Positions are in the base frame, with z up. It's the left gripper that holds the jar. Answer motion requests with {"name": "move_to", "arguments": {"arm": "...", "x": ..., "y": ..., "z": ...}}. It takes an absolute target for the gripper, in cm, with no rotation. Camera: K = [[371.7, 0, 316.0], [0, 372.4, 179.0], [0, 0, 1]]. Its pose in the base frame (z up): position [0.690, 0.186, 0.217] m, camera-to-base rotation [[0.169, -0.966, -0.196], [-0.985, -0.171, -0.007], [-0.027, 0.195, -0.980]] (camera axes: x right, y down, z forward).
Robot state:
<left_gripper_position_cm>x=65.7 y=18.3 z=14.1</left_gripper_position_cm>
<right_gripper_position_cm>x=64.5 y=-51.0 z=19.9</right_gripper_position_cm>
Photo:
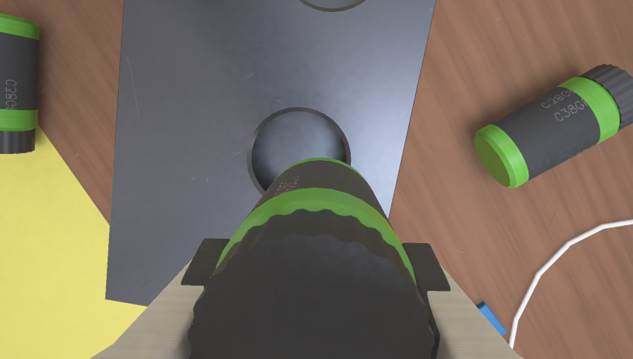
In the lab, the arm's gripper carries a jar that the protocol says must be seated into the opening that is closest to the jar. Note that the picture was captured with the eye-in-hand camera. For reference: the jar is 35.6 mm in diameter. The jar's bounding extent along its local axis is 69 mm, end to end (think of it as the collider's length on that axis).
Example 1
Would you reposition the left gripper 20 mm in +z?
{"name": "move_to", "arguments": {"arm": "left", "x": 65.7, "y": 18.3, "z": 16.1}}
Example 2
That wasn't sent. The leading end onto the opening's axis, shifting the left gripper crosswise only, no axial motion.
{"name": "move_to", "arguments": {"arm": "left", "x": 66.4, "y": 19.5, "z": 14.1}}
